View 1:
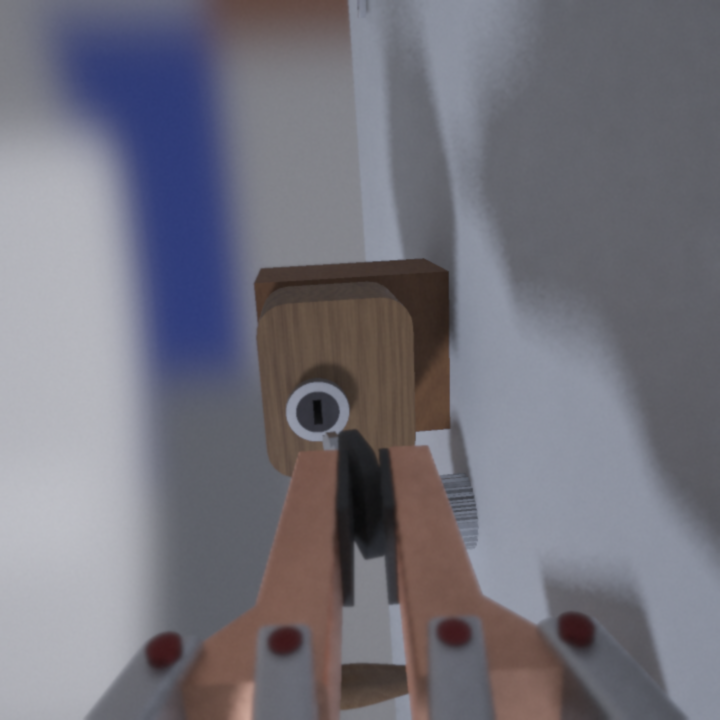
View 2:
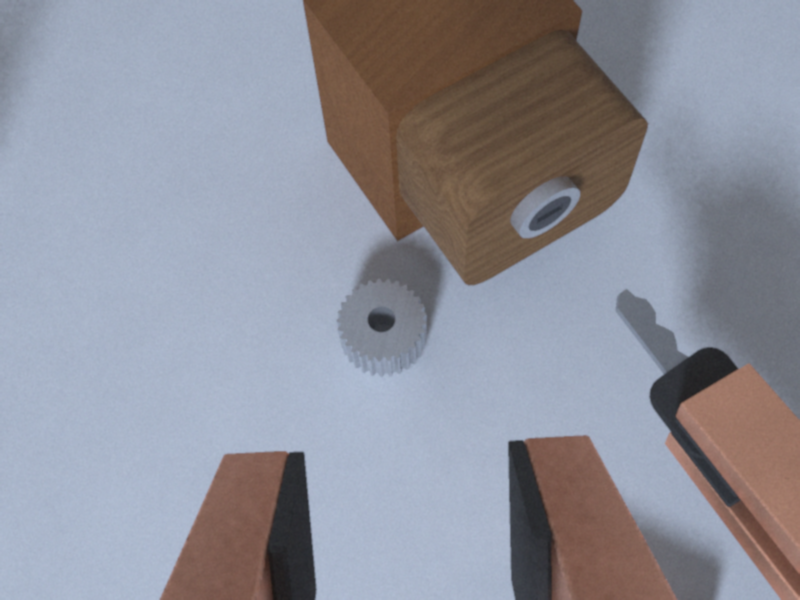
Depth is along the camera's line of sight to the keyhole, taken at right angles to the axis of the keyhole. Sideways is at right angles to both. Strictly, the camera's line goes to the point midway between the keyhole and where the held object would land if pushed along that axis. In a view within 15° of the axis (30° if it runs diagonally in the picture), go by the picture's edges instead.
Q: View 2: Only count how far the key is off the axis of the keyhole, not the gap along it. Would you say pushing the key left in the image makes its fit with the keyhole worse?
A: No
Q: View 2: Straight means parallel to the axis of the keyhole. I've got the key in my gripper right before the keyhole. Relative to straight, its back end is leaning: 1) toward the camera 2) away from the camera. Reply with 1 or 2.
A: 2
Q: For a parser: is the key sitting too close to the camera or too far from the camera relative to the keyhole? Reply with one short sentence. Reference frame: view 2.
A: It is too far from the camera.
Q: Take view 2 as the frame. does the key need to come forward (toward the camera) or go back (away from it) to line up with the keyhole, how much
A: forward, 2.8 mm
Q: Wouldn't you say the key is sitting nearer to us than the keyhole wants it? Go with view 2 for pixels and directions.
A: No
